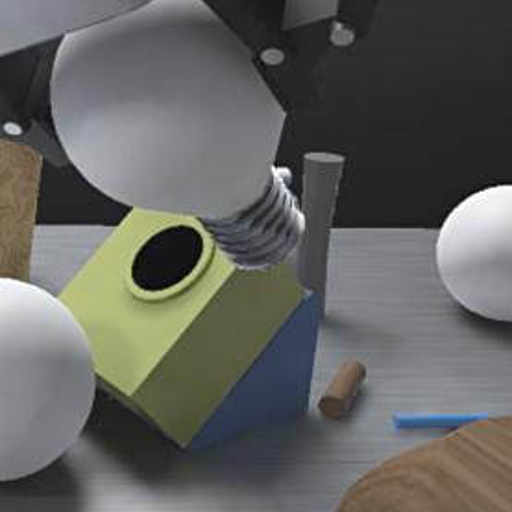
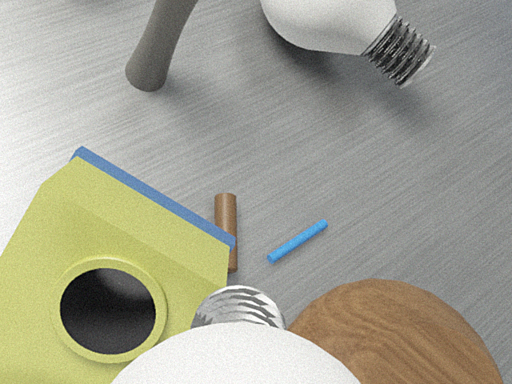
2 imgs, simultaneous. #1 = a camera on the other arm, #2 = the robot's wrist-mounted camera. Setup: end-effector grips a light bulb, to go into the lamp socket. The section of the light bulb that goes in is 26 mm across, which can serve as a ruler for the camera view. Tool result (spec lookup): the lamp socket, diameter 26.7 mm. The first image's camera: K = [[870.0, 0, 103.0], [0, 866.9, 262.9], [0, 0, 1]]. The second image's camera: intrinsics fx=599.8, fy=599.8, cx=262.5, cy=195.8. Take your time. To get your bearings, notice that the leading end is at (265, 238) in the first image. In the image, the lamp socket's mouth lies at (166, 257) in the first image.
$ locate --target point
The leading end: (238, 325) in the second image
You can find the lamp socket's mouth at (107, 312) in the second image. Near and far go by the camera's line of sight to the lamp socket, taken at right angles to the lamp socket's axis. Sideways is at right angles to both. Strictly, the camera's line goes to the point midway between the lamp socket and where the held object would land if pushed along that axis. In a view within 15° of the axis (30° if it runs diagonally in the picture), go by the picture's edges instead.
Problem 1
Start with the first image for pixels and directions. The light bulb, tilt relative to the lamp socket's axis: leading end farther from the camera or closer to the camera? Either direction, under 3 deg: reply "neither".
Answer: neither

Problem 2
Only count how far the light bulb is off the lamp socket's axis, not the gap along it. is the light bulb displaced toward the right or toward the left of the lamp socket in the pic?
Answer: toward the right

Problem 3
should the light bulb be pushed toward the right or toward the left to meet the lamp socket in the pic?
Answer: toward the left

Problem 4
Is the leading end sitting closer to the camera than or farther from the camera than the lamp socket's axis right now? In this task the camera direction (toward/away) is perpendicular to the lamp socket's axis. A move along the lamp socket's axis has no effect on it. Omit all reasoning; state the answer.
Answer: closer

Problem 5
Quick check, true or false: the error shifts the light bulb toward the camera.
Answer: True
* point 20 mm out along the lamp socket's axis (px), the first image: (135, 219)
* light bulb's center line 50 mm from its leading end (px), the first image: (186, 121)
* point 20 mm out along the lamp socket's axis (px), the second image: (89, 350)
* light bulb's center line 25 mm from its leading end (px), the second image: (237, 378)
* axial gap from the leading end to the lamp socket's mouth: 3.6 mm
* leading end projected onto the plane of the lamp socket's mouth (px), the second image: (238, 319)
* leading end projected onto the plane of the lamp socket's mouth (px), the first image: (270, 245)
